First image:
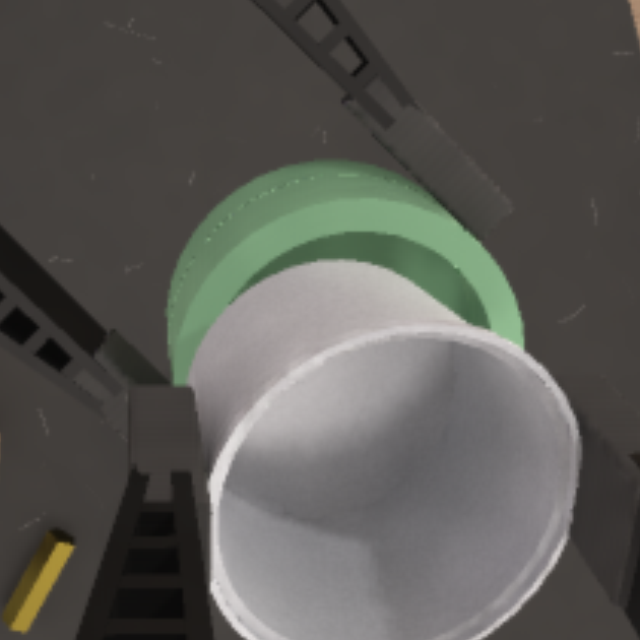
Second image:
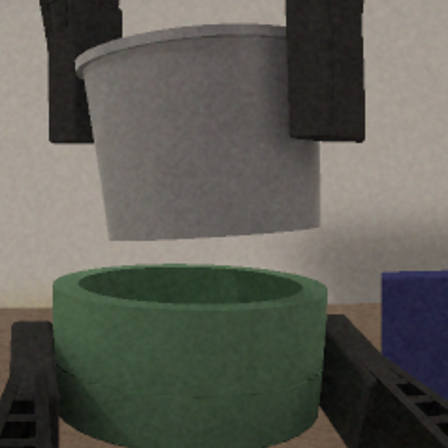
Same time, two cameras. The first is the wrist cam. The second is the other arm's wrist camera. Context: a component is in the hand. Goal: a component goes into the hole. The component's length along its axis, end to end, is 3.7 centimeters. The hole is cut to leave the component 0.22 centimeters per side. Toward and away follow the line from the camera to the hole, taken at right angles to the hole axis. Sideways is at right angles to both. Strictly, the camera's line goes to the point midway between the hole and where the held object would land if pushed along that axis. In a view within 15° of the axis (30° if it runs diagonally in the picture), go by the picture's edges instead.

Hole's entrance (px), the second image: x=190, y=282

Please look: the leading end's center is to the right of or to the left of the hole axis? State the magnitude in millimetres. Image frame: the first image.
Left, 5.5 mm

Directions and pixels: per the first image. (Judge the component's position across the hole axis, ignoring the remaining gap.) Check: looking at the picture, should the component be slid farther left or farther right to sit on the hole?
Farther right
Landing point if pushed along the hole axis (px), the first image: x=314, y=367
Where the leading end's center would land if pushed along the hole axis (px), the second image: x=213, y=286
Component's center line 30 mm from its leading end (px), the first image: x=384, y=489
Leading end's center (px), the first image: x=325, y=396
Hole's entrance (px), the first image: x=353, y=373

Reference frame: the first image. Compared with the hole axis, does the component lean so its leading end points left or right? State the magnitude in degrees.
Left, 5°

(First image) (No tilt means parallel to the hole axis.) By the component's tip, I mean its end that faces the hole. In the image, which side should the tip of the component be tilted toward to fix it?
Right

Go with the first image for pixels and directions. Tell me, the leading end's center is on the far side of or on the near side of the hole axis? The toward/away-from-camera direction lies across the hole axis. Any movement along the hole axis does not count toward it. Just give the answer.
Near side

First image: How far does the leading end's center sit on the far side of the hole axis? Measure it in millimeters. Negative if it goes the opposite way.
-3.9
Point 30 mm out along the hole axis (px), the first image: x=392, y=458
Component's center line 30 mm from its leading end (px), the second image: x=201, y=87
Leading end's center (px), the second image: x=214, y=232
